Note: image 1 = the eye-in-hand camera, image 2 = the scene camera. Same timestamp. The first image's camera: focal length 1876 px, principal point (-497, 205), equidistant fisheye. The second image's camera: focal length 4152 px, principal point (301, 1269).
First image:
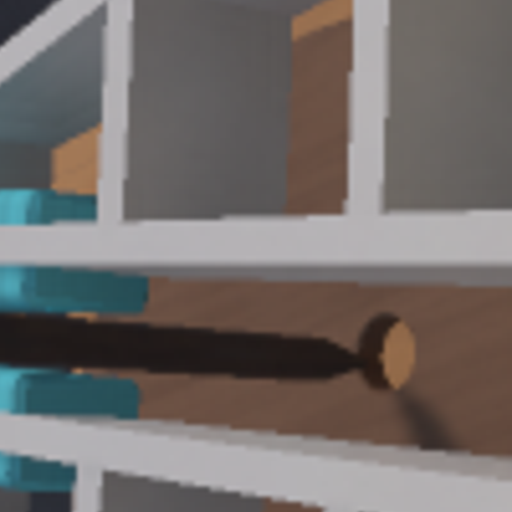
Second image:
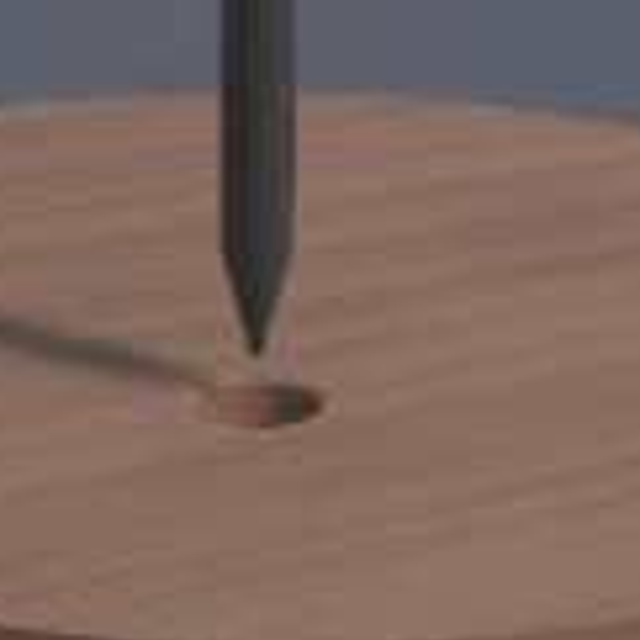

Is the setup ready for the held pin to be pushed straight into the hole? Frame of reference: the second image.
Yes. It's lined up and straight, so slide it straight in.

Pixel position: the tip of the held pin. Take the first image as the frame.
(366, 363)

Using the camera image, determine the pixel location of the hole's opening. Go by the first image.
(384, 354)

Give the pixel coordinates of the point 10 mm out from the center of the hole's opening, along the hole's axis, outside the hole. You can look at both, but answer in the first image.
(299, 348)

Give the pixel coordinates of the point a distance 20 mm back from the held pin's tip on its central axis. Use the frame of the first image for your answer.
(185, 350)

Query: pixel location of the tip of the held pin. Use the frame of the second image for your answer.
(256, 355)

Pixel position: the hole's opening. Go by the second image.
(255, 401)

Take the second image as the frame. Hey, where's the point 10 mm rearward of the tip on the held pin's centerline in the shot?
(257, 147)

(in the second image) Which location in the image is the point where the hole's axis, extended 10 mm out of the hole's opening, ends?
(256, 194)

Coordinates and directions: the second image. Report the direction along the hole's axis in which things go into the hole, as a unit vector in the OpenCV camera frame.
[-0.01, 0.84, 0.55]

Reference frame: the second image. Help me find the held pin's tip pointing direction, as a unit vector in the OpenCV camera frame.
[-0.01, 0.84, 0.55]

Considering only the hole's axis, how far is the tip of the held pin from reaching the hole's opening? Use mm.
2.0 mm

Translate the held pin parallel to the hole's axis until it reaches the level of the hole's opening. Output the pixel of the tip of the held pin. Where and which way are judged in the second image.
(255, 394)

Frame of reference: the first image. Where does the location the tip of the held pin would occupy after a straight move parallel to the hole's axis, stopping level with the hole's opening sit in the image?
(382, 364)
